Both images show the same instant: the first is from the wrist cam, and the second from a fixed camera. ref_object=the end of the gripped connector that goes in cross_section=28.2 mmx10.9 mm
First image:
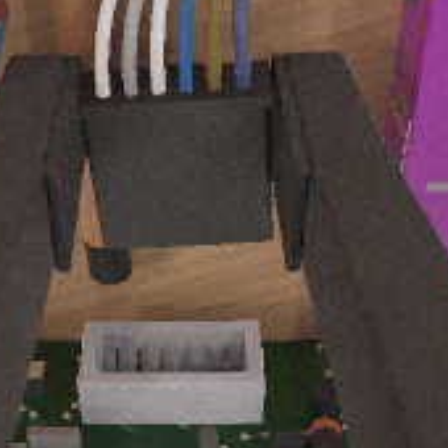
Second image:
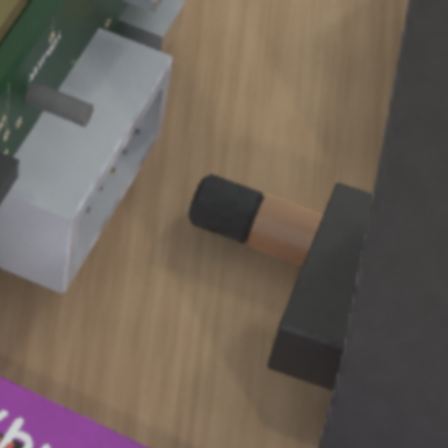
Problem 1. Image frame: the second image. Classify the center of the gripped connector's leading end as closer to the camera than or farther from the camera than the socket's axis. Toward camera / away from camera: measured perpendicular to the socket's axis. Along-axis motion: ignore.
Closer
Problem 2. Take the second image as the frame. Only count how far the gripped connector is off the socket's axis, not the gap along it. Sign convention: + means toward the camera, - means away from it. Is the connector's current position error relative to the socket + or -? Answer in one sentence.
The error is +.
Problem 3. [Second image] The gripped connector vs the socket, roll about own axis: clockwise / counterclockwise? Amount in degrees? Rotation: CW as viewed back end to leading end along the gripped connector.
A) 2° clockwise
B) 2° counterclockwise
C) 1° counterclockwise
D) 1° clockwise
A
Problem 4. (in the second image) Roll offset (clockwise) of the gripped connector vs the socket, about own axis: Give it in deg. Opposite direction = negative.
2
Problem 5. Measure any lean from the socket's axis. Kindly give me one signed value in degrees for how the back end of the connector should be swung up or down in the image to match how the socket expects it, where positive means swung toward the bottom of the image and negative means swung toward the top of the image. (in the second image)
+4°
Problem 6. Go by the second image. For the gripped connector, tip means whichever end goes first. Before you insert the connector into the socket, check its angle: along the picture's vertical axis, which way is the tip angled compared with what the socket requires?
Down
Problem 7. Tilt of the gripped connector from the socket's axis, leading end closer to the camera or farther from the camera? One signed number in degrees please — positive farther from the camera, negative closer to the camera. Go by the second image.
-3
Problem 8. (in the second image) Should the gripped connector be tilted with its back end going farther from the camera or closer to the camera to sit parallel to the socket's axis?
Closer
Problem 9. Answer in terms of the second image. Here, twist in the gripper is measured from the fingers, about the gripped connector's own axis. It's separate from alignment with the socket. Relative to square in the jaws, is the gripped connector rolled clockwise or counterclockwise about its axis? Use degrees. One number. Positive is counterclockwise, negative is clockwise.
-2
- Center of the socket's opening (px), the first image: [171, 351]
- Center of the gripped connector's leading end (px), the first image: [188, 226]
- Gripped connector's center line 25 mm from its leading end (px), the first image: [174, 98]
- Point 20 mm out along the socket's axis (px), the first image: [169, 272]
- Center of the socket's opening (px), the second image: [119, 175]
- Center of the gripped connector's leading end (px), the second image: [301, 273]
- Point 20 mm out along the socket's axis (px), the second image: [246, 227]
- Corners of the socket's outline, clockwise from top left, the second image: [164, 83], [155, 135], [74, 269], [79, 219]
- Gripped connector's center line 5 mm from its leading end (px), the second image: [335, 285]
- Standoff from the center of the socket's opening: 29.9 mm
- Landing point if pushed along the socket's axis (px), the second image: [108, 194]
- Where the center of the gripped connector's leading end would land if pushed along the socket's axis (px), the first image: [190, 349]
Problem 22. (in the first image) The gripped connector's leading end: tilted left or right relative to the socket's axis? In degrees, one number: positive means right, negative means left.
5
